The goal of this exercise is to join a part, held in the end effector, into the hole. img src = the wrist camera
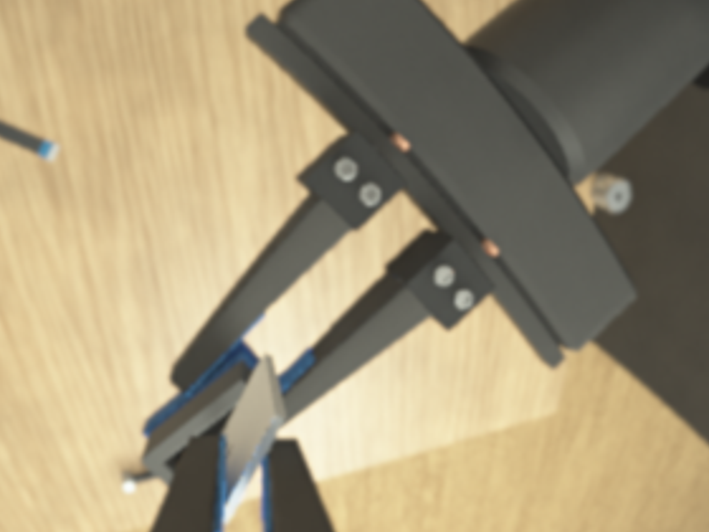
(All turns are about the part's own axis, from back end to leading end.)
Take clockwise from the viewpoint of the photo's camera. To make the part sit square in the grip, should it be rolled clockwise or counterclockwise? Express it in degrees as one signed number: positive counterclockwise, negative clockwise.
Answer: 24

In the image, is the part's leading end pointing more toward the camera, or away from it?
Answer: Away

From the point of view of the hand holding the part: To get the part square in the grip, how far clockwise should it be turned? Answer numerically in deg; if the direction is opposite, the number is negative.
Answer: -24

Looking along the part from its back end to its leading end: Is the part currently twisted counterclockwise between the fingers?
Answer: No

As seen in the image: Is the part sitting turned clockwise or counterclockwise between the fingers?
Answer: Clockwise
